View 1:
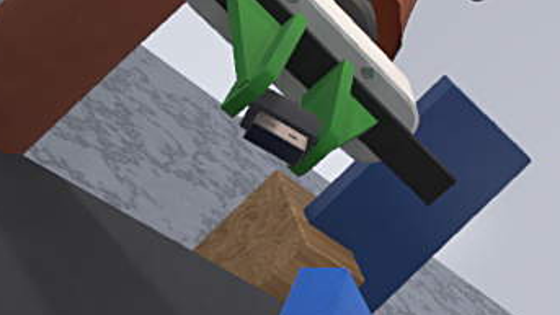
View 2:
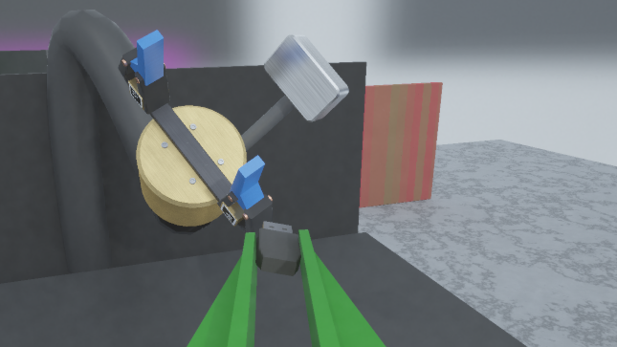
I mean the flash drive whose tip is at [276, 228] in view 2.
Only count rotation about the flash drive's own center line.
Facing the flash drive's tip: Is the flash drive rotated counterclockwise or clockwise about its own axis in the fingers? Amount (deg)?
14° counterclockwise
